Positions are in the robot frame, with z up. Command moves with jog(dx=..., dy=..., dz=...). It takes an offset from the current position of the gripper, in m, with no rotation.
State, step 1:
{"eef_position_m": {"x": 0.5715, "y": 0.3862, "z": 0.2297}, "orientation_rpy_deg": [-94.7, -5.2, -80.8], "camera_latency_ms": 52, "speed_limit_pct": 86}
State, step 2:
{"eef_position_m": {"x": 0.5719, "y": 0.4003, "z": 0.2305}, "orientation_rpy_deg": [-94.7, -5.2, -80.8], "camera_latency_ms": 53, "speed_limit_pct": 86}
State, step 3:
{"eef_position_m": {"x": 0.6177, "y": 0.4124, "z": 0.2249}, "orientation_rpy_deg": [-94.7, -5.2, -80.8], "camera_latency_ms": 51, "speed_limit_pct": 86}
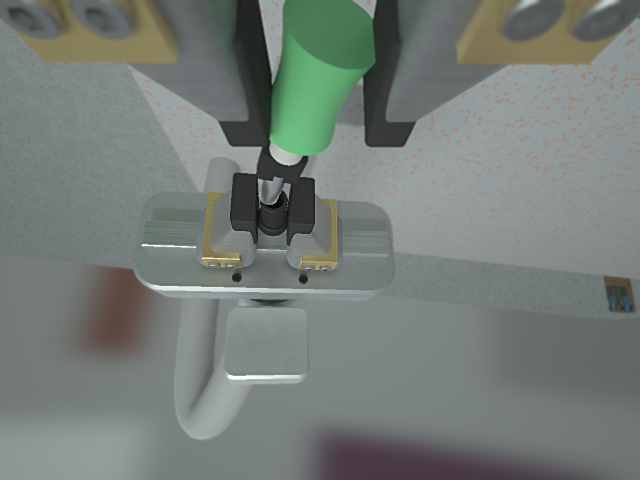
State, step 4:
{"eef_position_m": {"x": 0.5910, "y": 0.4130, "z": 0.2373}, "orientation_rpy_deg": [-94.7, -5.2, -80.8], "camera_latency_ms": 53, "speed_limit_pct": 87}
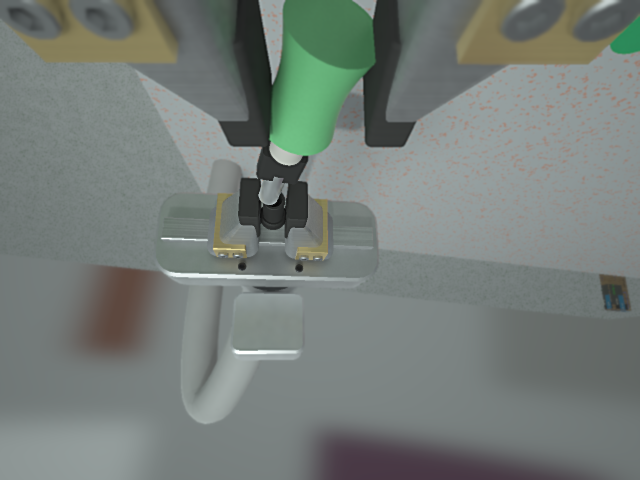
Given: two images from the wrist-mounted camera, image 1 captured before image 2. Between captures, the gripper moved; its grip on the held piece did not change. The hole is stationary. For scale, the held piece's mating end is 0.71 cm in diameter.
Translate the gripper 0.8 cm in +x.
jog(dx=0.0080, dy=0.0000, dz=0.0000)

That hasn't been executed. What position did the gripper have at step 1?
{"x": 0.5715, "y": 0.3862, "z": 0.2297}
